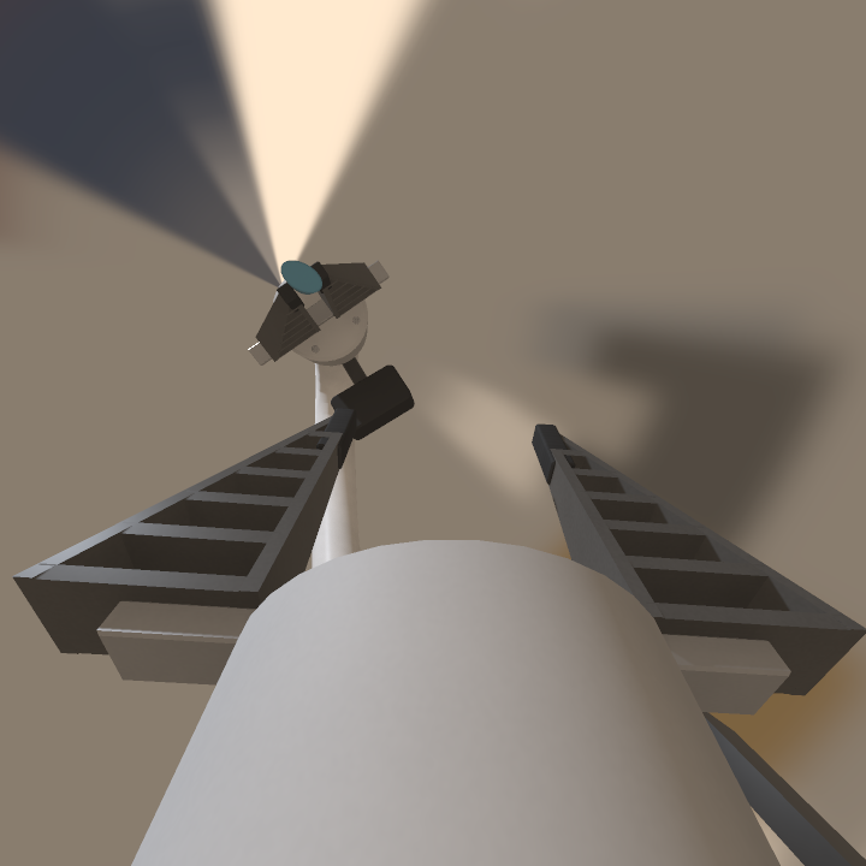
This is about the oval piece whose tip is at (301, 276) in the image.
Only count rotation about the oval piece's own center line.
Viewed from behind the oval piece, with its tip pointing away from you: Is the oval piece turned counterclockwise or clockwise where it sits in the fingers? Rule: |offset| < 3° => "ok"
Clockwise
